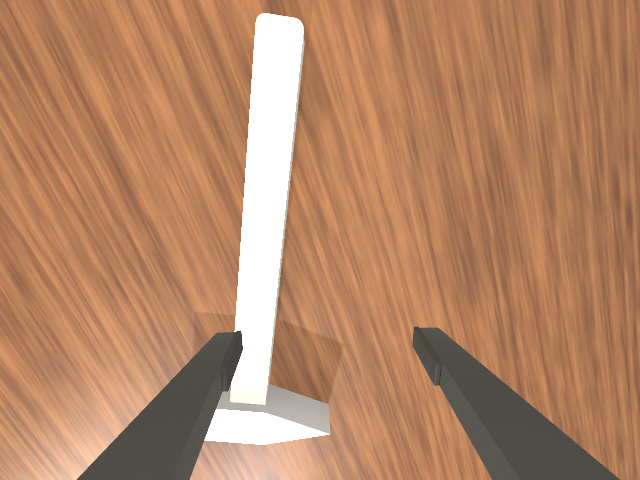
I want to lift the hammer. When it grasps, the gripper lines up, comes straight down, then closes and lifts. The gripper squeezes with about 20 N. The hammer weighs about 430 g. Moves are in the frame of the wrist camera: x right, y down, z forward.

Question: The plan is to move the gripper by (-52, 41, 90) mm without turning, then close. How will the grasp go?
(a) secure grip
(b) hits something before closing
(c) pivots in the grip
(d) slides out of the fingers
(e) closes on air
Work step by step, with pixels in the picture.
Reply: Open fingertips: (196, 357) and (290, 355)
Their height above the table: 10 mm
Way in: clear.
The fingers overlap it by 9 mm from their tips.
Width at the pads: 22 mm
Once gripped, the pads press on it head-on.
Weight: about 430 g
Center of mass: (245, 391), 26 mm horizontally from the middle of where it's gripped
The pads can hold that.
Answer: a

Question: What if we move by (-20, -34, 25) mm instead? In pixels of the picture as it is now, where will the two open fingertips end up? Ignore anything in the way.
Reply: (211, 242) and (350, 239)

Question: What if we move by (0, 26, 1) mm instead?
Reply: (243, 411) and (411, 406)

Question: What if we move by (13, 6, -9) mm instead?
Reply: (276, 367) and (461, 362)

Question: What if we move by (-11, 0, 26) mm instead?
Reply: (231, 320) and (368, 317)

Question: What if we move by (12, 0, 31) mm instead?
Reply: (285, 317) and (418, 314)

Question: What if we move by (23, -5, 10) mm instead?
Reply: (308, 318) and (463, 315)

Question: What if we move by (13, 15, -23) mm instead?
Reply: (268, 422) and (485, 416)
